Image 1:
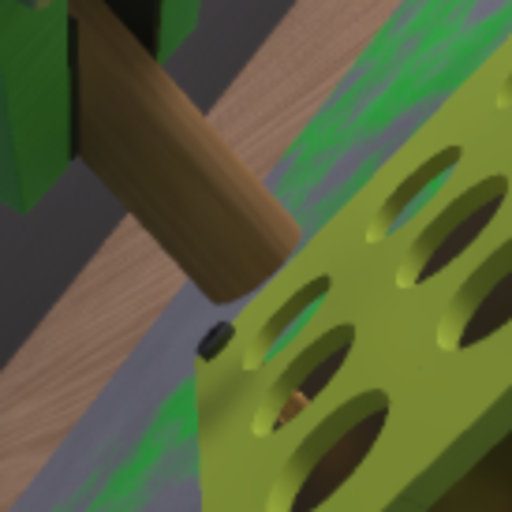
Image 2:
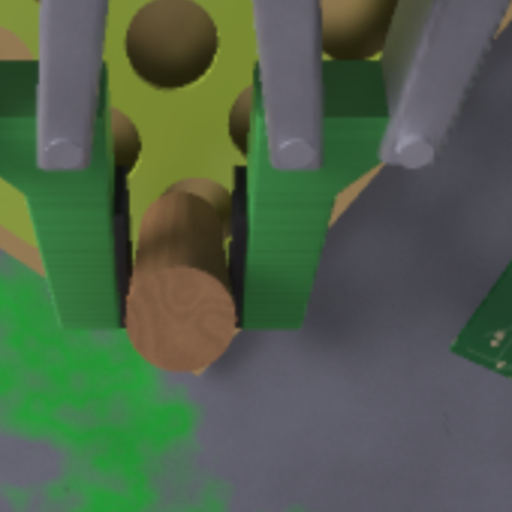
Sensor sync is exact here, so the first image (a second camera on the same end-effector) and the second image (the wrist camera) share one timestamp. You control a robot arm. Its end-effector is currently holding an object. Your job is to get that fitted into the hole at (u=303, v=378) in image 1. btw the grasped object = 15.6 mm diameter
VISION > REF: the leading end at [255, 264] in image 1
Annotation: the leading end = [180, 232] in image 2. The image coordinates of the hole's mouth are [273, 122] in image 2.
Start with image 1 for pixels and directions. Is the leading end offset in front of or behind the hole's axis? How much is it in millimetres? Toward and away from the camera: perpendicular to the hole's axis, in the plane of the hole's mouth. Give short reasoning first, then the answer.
Image 1: leading end at [255, 264], hole at [303, 378]
Image 2: leading end at [180, 232], hole at [273, 122]
Let g be the gap along the axis, d the offset away from image 1's camera, and s the offset downward in image 1
s ≈ -6.6 mm
In image 1 it looks 14.7 mm out along the axis: 0.96 g + 0.28 d + 0.01 s = 14.7
In image 2 it looks -23.0 mm across the axis (right is positive): -0.76 d + 0.65 s = -23.0
Solving: g = 8.2 mm, d = 24.6 mm
Answer: behind, 24.6 mm

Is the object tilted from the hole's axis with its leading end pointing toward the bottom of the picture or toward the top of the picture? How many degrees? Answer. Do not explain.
down, 6°

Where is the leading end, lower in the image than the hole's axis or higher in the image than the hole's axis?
higher

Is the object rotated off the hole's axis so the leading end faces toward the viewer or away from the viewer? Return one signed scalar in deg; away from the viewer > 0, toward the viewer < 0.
8

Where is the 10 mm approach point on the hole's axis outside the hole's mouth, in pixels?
[239, 321]

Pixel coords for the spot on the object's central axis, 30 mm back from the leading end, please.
[107, 98]

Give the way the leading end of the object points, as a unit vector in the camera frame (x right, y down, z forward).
[0.66, 0.72, 0.21]

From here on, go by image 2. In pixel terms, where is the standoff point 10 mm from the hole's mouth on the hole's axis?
[278, 139]

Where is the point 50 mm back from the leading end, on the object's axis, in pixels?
[180, 310]

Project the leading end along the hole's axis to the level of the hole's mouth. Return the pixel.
[179, 216]

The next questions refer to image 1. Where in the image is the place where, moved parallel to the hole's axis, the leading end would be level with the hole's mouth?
[299, 304]
